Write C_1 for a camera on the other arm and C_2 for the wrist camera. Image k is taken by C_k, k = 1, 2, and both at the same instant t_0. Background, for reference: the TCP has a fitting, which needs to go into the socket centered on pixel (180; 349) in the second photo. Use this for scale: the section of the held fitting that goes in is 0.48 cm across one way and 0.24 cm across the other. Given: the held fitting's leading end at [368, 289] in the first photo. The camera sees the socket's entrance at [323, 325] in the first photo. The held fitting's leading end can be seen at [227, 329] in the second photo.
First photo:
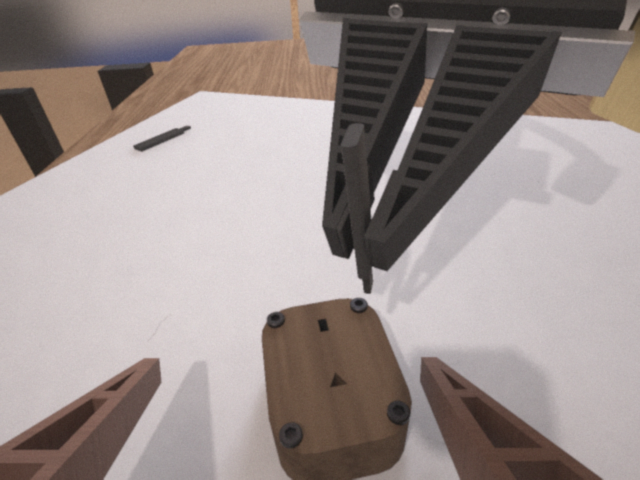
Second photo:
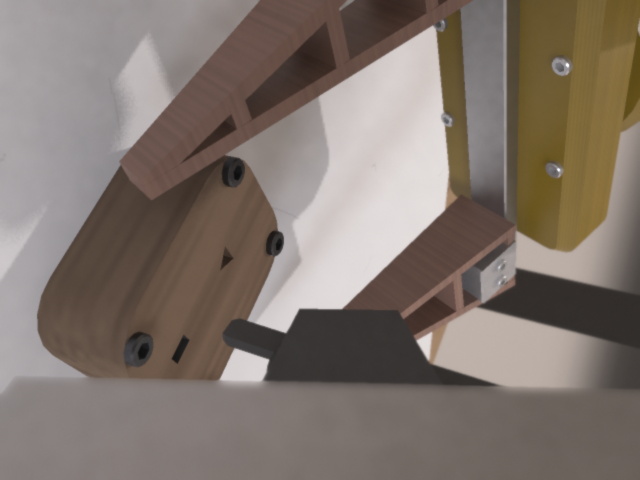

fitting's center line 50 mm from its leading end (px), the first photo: [353, 142]
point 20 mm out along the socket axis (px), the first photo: [320, 282]
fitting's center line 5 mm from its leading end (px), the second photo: [252, 338]
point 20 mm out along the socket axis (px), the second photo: [265, 378]
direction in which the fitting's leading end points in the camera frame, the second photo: [-0.93, -0.25, 0.28]
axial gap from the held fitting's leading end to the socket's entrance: 16.0 mm
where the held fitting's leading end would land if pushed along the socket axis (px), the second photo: [154, 307]
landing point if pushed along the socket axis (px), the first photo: [367, 323]
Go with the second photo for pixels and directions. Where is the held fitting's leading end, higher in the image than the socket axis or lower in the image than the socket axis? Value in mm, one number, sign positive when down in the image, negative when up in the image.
-6.1
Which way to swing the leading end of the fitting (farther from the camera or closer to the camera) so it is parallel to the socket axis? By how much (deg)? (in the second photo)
farther, 6 deg
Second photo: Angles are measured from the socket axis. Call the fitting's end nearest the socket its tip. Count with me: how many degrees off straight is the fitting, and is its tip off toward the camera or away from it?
6 degrees, toward the camera.
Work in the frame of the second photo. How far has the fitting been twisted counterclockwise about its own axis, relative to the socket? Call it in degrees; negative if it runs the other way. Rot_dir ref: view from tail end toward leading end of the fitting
-25
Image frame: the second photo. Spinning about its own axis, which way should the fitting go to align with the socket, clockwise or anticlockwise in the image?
It should go anticlockwise.
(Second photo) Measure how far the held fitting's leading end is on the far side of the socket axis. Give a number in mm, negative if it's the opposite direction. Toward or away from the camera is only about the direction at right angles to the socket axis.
-13.7
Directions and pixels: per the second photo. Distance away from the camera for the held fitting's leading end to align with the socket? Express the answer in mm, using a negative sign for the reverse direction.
13.7
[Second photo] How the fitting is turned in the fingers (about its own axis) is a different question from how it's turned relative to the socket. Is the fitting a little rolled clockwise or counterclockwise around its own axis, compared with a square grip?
counterclockwise
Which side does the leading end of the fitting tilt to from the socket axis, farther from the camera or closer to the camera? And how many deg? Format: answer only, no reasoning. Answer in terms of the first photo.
farther, 2 deg
